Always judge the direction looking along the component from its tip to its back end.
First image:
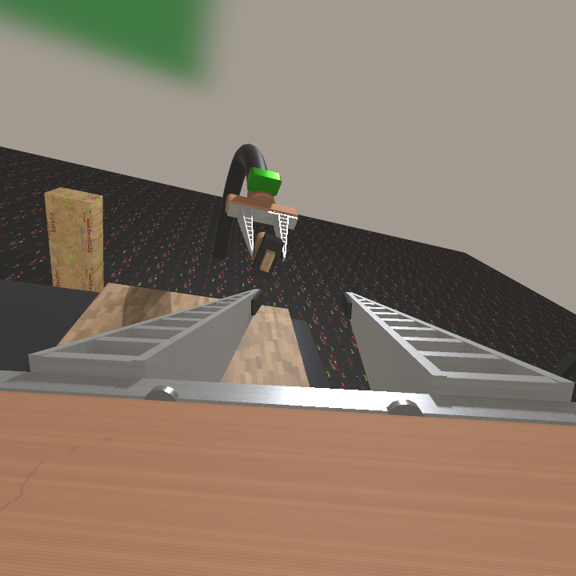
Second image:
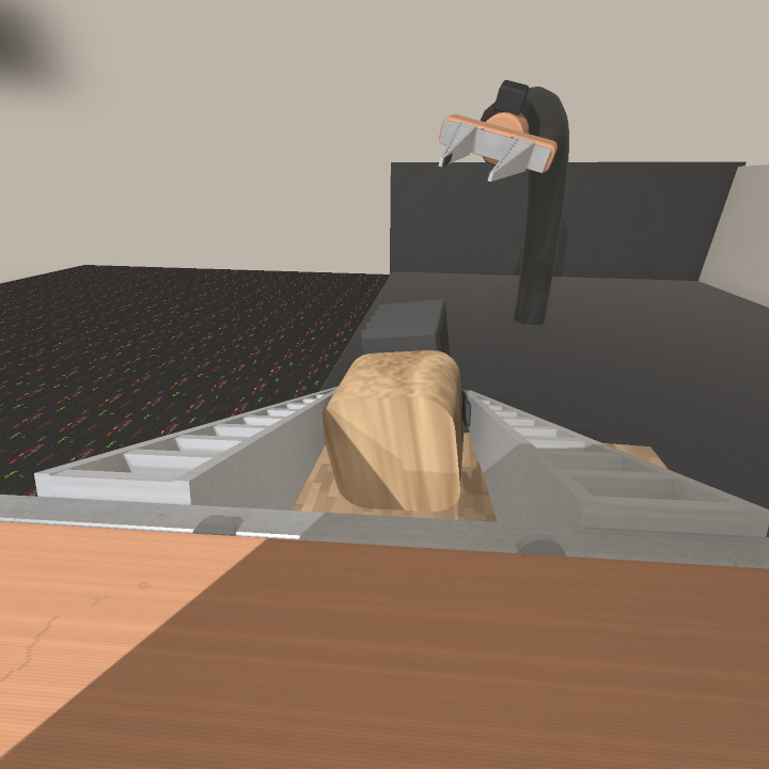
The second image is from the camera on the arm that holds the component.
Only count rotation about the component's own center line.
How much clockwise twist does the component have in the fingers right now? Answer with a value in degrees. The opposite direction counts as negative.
8
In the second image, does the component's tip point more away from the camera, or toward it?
away
